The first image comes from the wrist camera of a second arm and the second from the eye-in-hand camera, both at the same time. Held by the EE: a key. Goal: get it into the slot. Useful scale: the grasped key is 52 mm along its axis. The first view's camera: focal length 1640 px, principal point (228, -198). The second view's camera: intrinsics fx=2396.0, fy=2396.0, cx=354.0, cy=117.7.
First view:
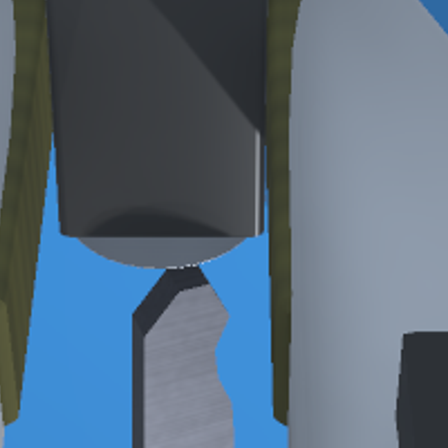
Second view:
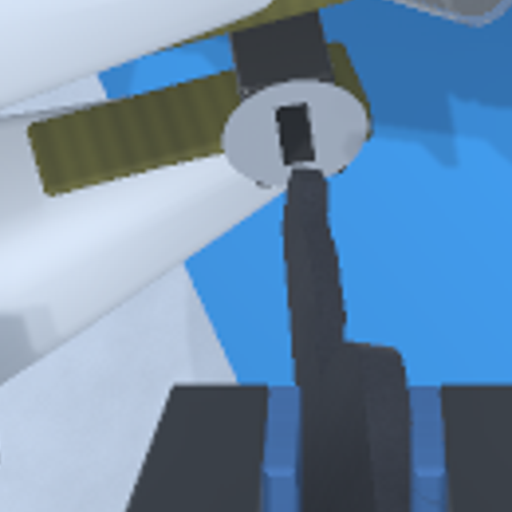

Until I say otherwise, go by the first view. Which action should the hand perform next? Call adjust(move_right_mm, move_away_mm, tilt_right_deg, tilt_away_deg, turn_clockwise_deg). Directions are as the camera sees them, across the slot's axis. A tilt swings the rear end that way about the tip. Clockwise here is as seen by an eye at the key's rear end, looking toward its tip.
adjust(-1.5, 0.1, 1, 5, -22)
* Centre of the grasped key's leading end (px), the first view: (188, 276)
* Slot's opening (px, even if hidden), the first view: (163, 196)
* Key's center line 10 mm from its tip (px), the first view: (186, 396)
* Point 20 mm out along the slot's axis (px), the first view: (169, 422)
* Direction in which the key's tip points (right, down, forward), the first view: [0.02, -0.93, -0.38]
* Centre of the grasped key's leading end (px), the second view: (304, 176)
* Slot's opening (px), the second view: (295, 134)
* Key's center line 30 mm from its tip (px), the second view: (330, 462)
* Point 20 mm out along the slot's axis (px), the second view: (331, 303)
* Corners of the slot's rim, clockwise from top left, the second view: (274, 107), (307, 101), (315, 160), (283, 166)
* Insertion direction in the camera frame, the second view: [-0.16, -0.69, 0.70]
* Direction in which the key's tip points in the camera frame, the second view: [-0.08, -0.72, 0.69]
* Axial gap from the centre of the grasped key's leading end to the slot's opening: 6.6 mm
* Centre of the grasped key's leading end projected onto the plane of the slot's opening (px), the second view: (293, 122)
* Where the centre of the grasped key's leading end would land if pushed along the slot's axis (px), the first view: (186, 197)
